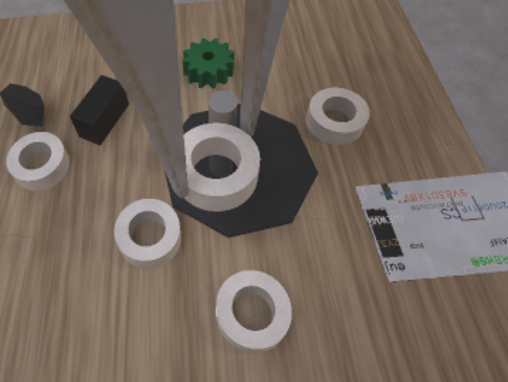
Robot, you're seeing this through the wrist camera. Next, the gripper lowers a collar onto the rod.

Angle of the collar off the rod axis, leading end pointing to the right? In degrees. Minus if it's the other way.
+1
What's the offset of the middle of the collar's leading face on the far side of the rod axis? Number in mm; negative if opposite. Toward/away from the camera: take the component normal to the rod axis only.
-40.7
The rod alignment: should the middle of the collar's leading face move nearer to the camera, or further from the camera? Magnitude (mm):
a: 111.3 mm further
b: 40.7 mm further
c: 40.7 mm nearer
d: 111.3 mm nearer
b
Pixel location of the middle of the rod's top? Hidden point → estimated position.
[223, 101]
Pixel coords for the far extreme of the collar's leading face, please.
[216, 141]
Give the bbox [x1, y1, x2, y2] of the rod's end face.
[208, 90, 237, 113]
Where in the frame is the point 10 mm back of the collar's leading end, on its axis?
[215, 161]
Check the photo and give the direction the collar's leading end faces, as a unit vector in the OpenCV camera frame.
[0.09, 0.59, 0.80]
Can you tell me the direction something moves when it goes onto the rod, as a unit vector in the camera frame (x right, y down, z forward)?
[0.08, 0.57, 0.82]
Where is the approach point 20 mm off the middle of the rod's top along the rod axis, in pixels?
[224, 72]
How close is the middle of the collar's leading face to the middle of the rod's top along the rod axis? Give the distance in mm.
0.6 mm
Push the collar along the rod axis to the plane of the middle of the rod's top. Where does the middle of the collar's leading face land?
[215, 175]
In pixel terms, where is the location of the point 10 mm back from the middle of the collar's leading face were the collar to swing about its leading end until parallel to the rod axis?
[216, 162]
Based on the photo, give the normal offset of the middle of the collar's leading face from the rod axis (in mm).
40.7 mm
